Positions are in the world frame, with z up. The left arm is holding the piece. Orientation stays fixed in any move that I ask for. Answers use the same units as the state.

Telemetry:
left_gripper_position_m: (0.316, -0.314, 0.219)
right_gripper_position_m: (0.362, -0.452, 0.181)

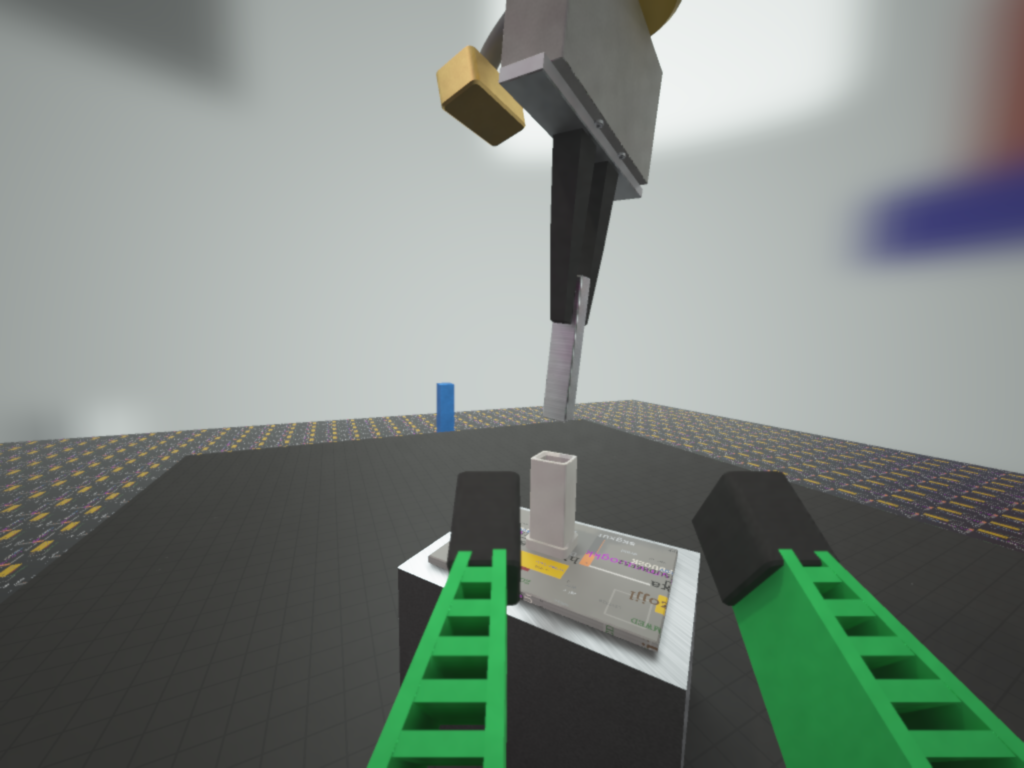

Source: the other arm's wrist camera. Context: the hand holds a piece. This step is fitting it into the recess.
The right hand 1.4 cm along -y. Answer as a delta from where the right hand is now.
(0.000, -0.014, 0.000)
